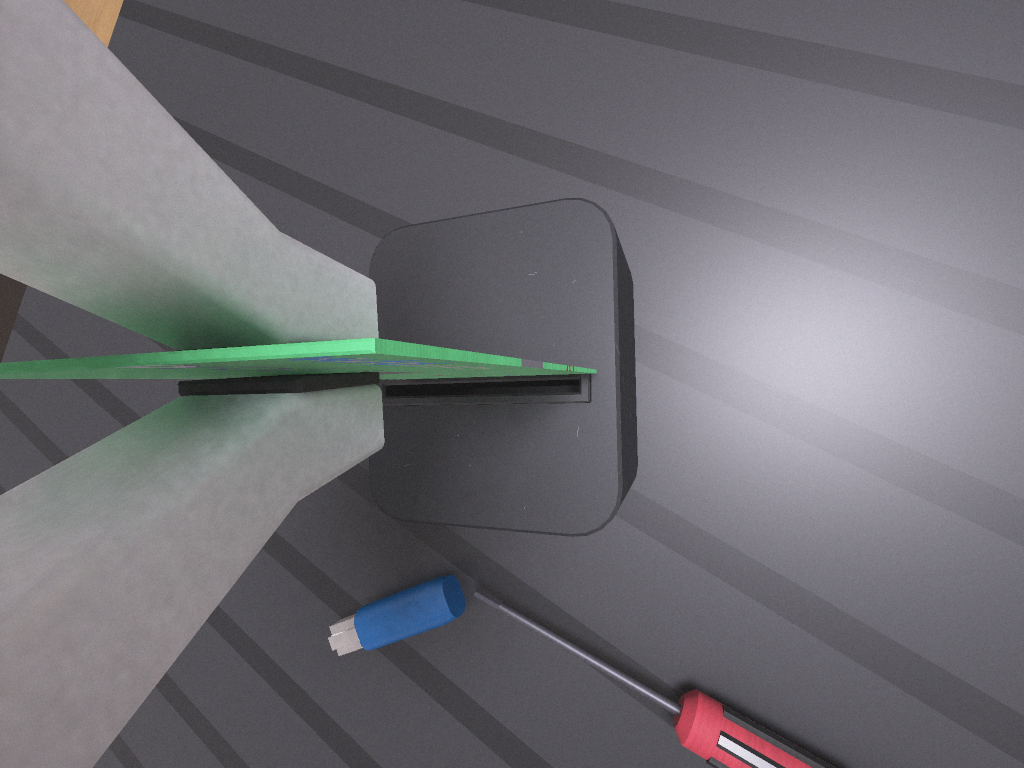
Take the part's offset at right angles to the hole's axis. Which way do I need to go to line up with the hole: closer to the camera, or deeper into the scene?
Deeper into the scene.
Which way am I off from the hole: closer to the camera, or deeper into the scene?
Closer to the camera.
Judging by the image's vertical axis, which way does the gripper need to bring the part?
Down
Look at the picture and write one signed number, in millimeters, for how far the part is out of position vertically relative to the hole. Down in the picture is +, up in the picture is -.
-4.0 mm
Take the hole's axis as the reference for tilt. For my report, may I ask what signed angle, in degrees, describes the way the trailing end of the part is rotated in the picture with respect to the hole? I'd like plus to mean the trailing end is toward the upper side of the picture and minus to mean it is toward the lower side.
-3°
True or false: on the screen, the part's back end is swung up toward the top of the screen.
False
